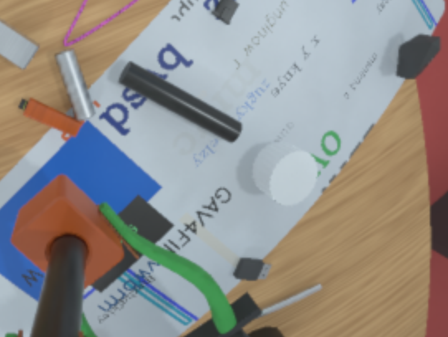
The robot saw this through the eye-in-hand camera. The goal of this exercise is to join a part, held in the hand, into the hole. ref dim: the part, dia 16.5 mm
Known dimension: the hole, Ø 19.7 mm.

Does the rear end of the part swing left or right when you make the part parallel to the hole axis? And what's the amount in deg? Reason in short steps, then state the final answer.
Tip at (69, 252)
50 mm back along its center line: (59, 312)
If it were straight, that would be at (69, 311)
The difference has a component of 10.7 px left
At about 2.79 px/mm, that's 10.7 / 2.79 = 3.8 mm
Its rear end leans asin(3.8 / 50) = 4° that way, so its tip points right
Answer: 4° right

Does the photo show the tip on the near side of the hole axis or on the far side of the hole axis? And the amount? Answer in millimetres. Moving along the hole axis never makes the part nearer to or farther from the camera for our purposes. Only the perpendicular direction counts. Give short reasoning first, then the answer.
Tip at (69, 252), hole at (68, 253)
Gap along the axis ≈ 6.1 mm
Pushed straight in, it lands at (68, 246)
Its miss has a component of 6.6 px to the near side
Scale that way ≈ 1.8 px/mm
Offset = 6.6 / 1.8 = 3.7 mm
Answer: 3.7 mm to the near side

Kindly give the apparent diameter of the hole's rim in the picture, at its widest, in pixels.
41

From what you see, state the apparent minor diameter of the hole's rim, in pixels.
35

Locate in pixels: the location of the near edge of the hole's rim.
(68, 235)

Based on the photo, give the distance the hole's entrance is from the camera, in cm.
21.4 cm

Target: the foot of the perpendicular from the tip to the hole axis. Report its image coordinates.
(68, 258)
